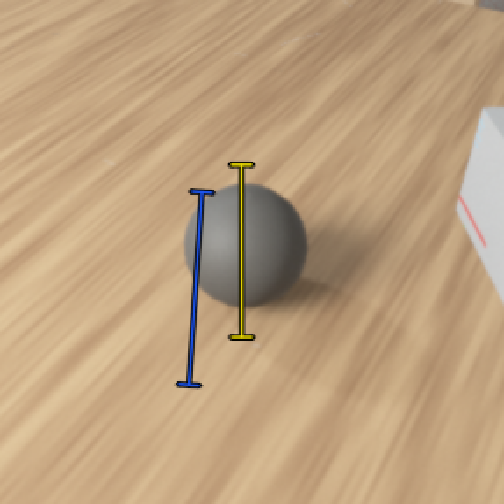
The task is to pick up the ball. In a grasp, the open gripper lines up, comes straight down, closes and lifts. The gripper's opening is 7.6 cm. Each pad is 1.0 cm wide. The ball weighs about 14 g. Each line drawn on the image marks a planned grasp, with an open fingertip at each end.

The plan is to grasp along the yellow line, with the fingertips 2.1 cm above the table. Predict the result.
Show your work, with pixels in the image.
Open fingertips: (241, 164) and (241, 337)
Way in: clear.
The fingers overlap it by 1.5 cm from their tips.
Width at the pads: 3.4 cm
Once gripped, the pads press on it about 10° from head-on.
Weight: about 14 g
Center of mass: (246, 246), 0.1 cm horizontally from the middle of where it's gripped
The pads can hold that.
Answer: It's held firmly, and lifts cleanly.
